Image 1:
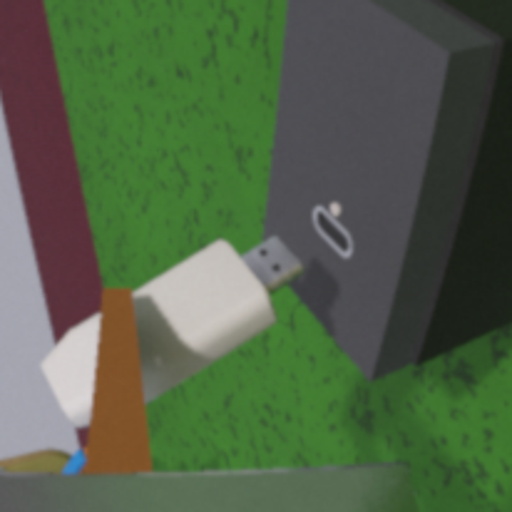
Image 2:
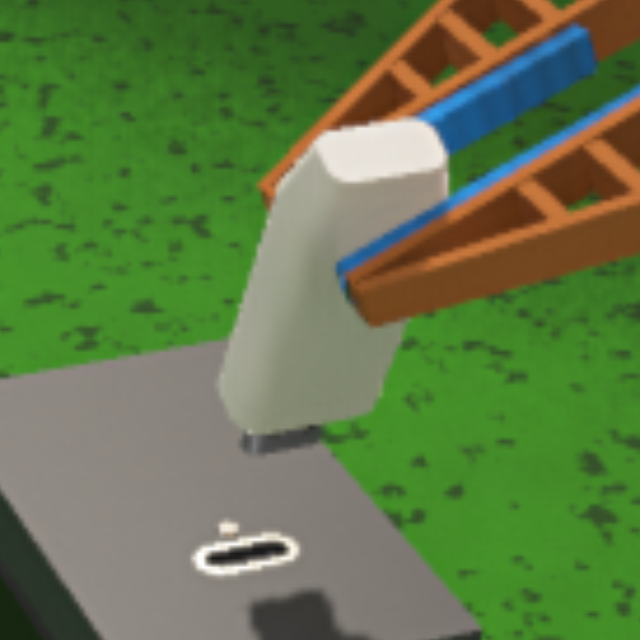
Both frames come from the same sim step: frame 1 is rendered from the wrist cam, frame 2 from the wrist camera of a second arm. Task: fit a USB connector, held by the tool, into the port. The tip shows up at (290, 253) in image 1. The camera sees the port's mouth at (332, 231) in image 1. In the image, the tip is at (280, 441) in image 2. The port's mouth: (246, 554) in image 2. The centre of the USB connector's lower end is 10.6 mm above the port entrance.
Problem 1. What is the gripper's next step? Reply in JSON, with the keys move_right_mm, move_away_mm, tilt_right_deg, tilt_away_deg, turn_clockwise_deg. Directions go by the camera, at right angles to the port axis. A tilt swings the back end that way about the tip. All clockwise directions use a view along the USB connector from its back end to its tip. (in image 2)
{"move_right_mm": -2.3, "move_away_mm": -3.9, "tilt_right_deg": -9, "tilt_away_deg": 19, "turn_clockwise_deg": 0}
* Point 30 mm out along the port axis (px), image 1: (159, 286)
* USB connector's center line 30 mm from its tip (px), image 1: (114, 362)
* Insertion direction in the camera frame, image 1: [0.92, -0.24, 0.32]
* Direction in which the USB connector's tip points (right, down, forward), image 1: [0.86, -0.51, 0.08]
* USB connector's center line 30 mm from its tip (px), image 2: (354, 227)
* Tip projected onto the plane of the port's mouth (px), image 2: (271, 534)
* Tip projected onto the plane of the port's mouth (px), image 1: (348, 233)

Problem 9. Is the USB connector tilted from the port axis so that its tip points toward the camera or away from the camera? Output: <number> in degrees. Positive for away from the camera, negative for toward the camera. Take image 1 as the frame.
-16.1

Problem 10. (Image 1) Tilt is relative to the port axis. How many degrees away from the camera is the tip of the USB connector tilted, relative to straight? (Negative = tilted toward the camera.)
-16.1°
